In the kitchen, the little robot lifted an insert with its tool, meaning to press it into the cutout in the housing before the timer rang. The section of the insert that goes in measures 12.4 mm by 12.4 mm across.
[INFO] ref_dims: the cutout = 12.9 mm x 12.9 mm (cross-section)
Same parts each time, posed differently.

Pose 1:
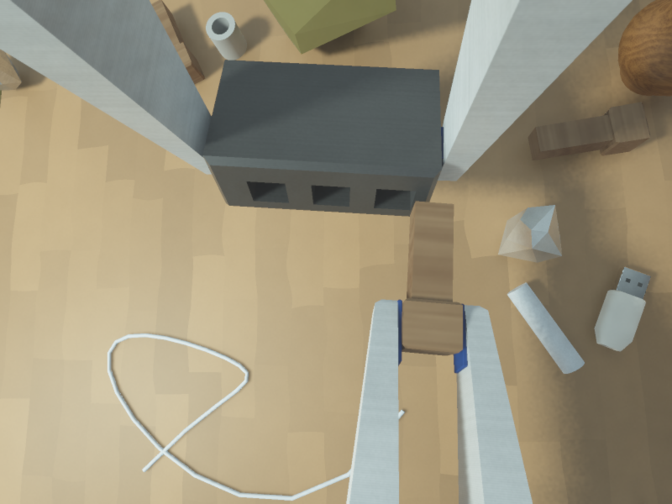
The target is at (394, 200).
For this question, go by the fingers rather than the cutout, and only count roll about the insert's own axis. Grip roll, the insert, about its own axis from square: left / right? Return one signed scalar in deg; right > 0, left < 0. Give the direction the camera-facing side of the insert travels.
0
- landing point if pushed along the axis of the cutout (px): (431, 203)

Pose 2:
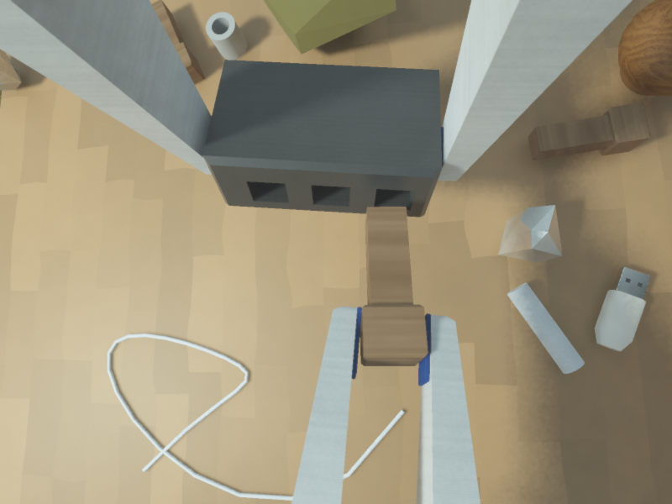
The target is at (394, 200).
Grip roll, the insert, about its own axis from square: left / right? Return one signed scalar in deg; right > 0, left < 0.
0
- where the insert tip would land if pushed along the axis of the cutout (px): (385, 196)

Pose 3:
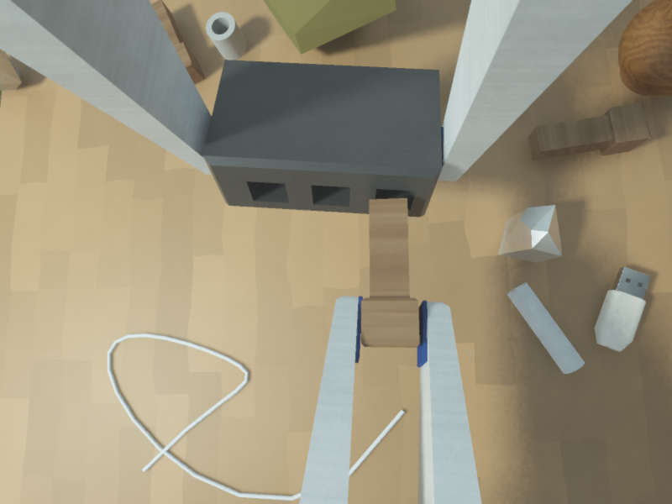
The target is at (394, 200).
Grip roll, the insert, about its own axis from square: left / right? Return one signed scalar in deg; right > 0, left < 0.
-7
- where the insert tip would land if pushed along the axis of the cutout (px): (388, 200)

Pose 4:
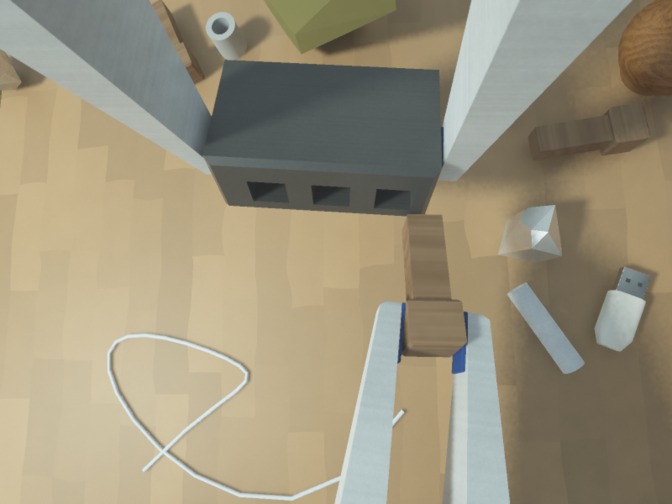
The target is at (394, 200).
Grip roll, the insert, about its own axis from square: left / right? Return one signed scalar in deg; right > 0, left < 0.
0
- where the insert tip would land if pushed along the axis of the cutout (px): (421, 221)

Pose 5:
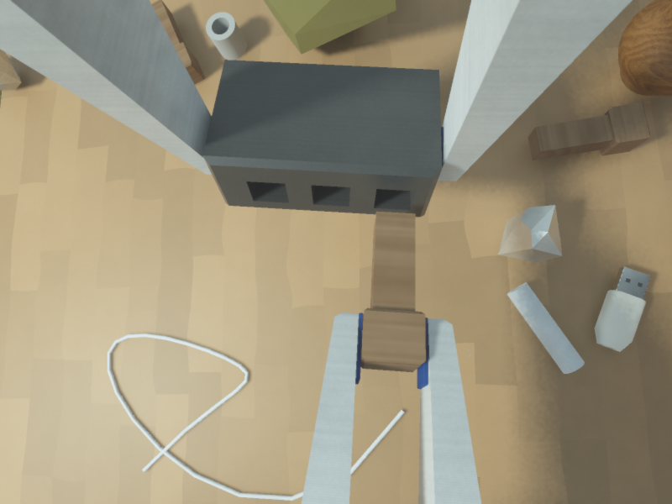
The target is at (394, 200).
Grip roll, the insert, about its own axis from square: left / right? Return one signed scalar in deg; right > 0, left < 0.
0
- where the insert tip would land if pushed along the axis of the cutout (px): (394, 200)

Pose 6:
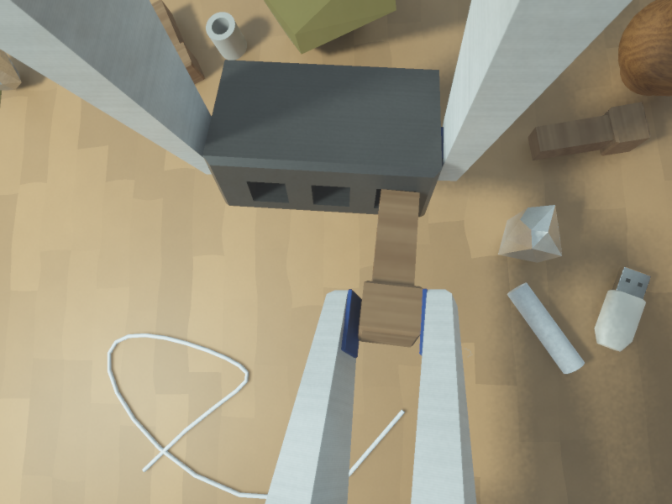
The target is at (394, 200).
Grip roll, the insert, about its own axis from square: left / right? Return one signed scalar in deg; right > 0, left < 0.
21
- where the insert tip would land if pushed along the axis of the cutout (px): (398, 199)

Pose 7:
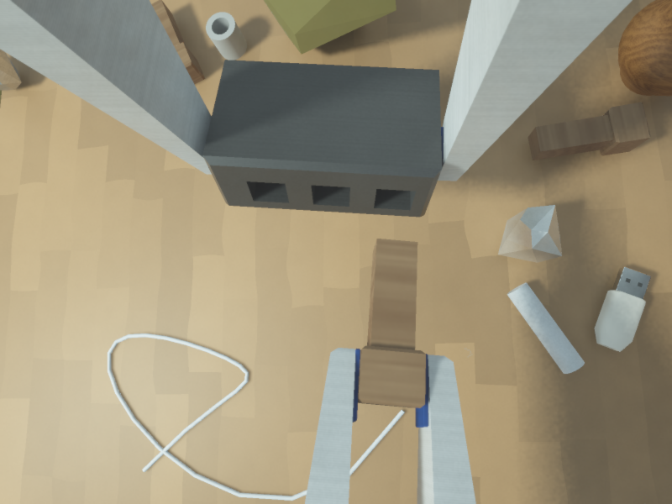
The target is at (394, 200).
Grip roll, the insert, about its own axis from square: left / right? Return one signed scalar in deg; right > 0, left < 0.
0
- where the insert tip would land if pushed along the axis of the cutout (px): (395, 195)

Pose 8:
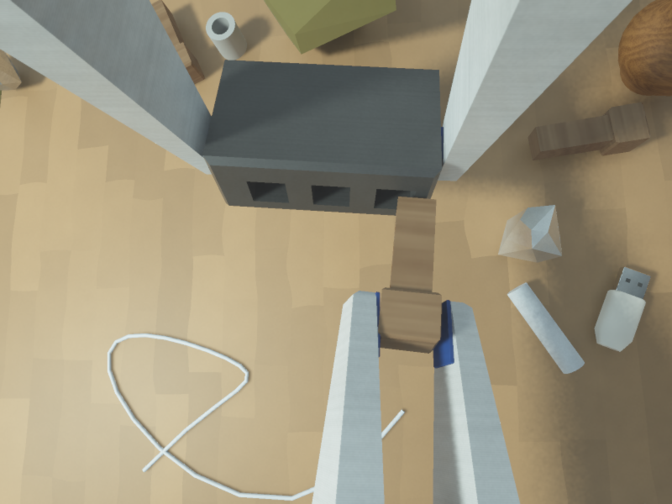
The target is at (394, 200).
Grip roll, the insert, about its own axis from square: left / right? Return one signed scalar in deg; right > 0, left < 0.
-18
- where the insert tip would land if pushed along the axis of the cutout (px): (415, 203)
